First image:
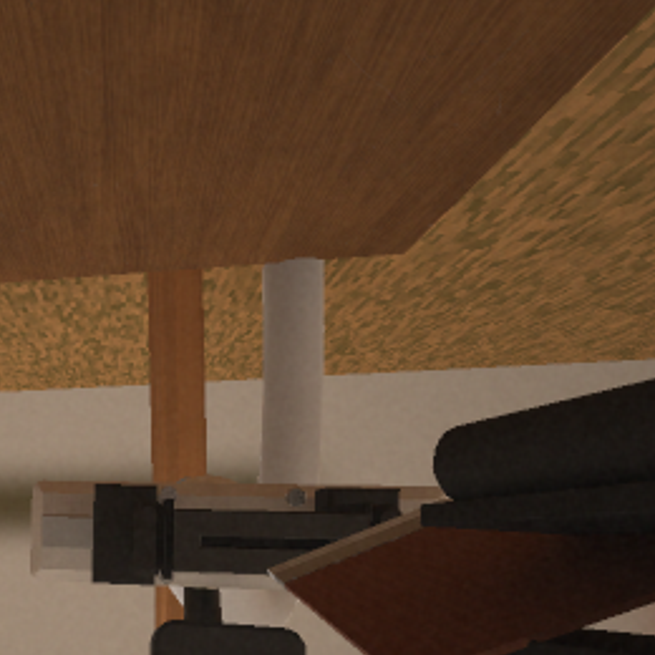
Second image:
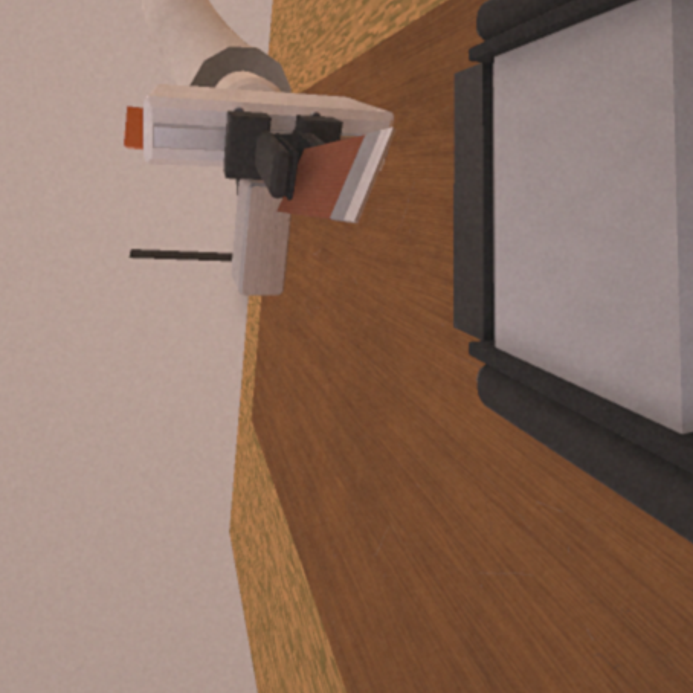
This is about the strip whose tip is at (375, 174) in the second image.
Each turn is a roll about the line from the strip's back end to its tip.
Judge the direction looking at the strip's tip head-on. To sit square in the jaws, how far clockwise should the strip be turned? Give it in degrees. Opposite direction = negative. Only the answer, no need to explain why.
-25
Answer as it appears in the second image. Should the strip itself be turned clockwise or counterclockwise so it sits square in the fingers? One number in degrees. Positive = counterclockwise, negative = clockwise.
25
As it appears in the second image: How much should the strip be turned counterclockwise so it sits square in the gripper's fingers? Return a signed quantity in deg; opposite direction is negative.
25
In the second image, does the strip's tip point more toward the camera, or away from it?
Toward
